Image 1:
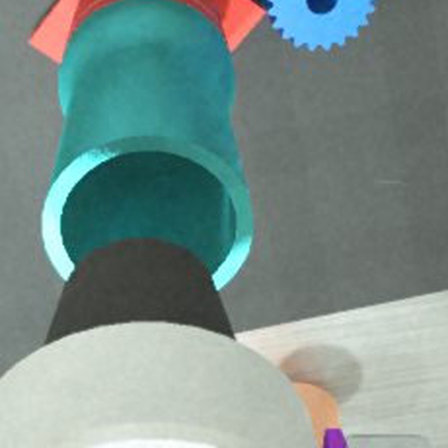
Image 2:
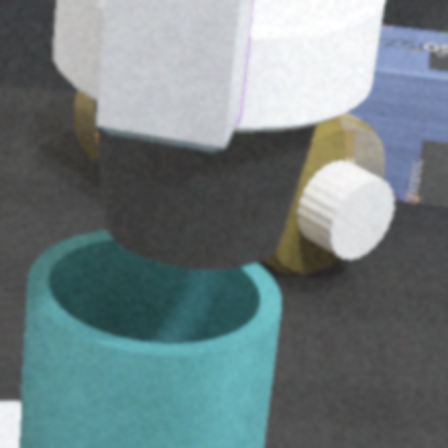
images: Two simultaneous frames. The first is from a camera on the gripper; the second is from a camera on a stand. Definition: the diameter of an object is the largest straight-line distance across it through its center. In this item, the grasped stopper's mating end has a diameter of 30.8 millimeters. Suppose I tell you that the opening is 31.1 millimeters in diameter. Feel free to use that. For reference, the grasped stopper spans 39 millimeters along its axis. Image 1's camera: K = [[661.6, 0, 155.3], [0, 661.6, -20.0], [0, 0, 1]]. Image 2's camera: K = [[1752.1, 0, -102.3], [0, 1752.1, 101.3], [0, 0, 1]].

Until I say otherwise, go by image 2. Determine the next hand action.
Shift the grasped stopper 5 mm left and 2 mm away from the camera. Then push it straight in.
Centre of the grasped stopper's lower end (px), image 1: (139, 301)
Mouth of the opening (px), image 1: (148, 228)
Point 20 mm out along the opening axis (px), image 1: (149, 317)
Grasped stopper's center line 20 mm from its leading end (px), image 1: (141, 418)
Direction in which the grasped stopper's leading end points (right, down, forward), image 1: [-0.03, -0.31, 0.95]
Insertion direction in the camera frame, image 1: [-0.02, -0.30, 0.95]
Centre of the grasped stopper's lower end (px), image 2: (191, 228)
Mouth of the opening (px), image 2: (153, 287)
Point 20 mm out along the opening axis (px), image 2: (165, 165)
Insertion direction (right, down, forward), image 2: [-0.02, 0.91, 0.41]
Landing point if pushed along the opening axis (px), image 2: (184, 299)
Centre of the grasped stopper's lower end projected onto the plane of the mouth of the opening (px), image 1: (140, 251)
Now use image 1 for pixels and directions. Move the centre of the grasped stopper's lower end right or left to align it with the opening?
Right
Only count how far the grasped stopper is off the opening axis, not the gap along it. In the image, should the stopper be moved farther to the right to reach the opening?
Yes
